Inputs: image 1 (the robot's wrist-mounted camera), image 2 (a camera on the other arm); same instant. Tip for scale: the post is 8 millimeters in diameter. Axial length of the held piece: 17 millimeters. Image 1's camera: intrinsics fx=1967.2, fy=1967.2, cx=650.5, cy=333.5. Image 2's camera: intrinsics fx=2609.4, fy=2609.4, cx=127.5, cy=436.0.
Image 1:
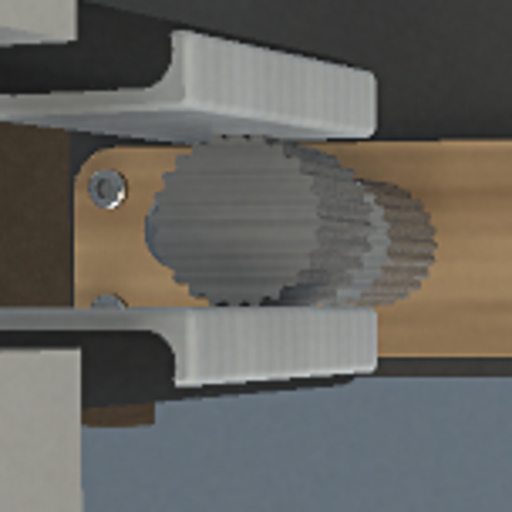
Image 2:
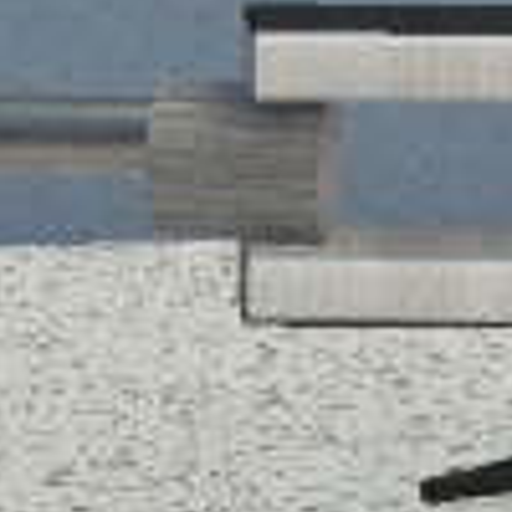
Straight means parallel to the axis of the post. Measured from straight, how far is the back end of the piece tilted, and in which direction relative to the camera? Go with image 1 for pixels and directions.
5°, toward the camera
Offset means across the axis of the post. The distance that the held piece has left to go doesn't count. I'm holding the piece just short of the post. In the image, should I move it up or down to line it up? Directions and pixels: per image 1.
down
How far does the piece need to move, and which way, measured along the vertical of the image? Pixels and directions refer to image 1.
1 mm toward the bottom
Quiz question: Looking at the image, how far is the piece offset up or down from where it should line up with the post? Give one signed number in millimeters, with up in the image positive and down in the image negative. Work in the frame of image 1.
+1 mm
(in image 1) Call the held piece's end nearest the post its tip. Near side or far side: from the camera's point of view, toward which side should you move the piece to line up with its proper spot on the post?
Far side
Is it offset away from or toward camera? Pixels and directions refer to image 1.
Toward
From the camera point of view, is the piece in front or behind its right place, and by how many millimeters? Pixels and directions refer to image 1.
In front, 13 mm
